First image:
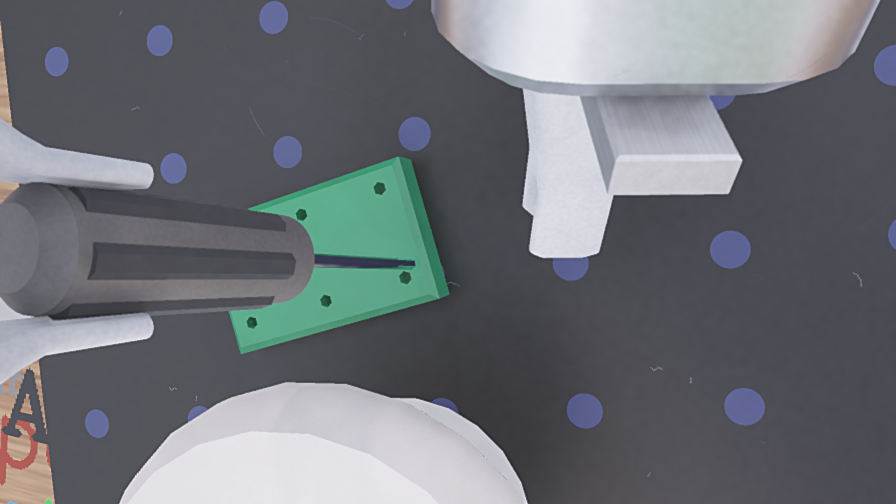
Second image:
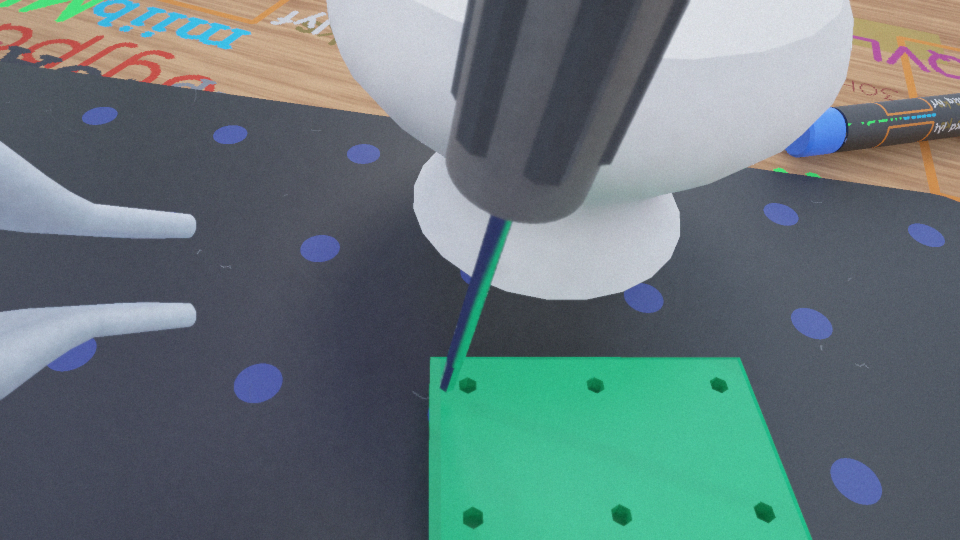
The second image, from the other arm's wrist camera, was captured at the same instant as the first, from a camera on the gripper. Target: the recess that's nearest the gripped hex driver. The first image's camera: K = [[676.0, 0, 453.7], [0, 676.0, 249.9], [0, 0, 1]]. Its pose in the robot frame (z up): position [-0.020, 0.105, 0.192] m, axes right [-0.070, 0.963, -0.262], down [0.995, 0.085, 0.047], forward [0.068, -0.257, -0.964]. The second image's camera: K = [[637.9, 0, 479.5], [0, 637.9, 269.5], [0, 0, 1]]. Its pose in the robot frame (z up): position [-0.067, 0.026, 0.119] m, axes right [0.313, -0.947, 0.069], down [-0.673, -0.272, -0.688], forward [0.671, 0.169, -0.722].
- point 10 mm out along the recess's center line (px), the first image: (392, 280)
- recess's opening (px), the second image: (467, 385)
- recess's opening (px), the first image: (405, 277)
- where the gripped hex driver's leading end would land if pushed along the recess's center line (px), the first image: (416, 263)
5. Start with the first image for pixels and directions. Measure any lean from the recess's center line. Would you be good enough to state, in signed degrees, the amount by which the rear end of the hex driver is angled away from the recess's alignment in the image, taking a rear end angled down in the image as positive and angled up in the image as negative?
-6.6°
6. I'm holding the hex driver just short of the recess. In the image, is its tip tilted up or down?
Down
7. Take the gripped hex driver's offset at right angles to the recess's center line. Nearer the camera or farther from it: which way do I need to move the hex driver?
Farther from it.
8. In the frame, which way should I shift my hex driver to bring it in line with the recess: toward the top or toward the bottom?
bottom
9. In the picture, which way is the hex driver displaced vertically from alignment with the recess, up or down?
Up
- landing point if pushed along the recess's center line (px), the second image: (445, 398)
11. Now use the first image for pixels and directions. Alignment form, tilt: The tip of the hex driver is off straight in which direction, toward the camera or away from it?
The tip is off straight by 7.0° toward the camera.
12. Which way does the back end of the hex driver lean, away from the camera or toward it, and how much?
Away from the camera, 7.0 degrees.
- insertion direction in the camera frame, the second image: [-0.07, 0.69, 0.72]
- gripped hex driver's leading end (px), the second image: (446, 385)
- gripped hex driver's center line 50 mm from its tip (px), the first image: (300, 259)
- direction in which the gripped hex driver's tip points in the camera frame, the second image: [-0.19, 0.59, 0.79]
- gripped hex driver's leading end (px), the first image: (411, 264)
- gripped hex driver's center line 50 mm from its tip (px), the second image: (504, 209)
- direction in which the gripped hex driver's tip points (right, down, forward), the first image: [0.40, 0.04, 0.92]
